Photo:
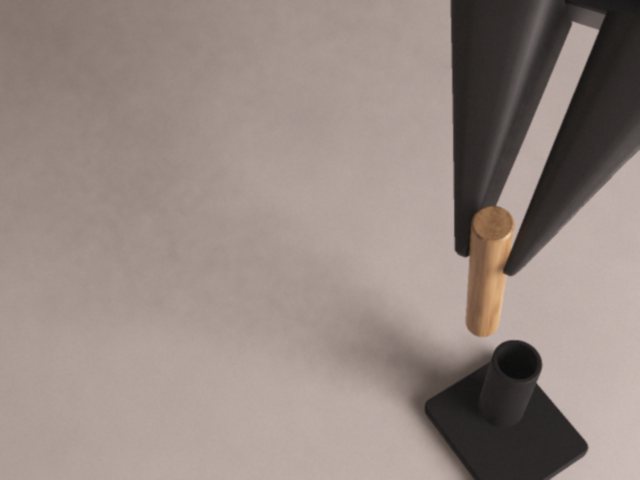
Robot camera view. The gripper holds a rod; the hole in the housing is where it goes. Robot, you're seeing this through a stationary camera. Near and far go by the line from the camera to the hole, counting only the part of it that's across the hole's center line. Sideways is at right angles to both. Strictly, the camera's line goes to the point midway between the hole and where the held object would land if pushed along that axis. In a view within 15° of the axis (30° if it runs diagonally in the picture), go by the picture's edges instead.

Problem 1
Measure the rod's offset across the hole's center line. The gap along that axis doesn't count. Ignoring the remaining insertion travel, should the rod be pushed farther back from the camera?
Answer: No.
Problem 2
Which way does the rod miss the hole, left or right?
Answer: left
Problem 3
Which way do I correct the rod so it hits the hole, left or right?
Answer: right
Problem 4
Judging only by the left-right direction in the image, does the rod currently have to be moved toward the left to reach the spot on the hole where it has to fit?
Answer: No
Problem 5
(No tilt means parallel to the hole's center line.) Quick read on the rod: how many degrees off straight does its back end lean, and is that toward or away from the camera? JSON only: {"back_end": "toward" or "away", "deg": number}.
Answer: {"back_end": "toward", "deg": 10}
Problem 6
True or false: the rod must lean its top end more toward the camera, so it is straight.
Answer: False
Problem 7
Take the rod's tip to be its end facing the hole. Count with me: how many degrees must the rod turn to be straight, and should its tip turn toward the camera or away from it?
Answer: 10 degrees, toward the camera.
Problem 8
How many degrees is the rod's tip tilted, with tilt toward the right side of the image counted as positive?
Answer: 2°
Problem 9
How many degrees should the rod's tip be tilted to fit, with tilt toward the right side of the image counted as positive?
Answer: -2°
